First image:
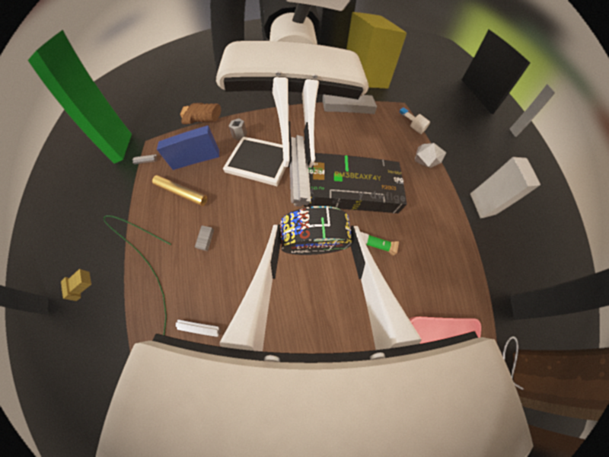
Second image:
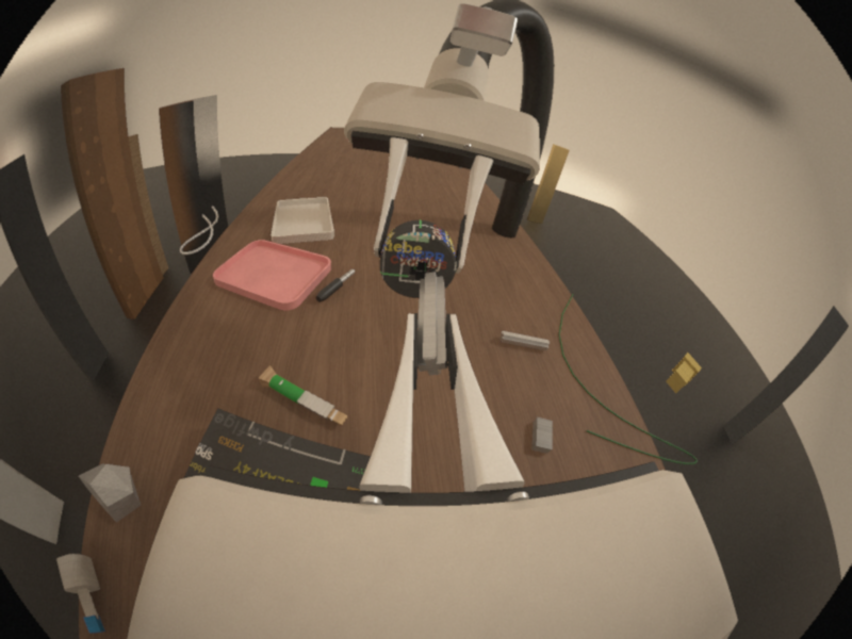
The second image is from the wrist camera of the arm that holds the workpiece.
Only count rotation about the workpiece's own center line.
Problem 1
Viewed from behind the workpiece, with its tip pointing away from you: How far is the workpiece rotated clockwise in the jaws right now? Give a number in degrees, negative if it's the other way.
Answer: -13
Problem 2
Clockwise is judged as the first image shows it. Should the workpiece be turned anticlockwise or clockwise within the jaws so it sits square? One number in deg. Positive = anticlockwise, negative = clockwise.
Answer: 13
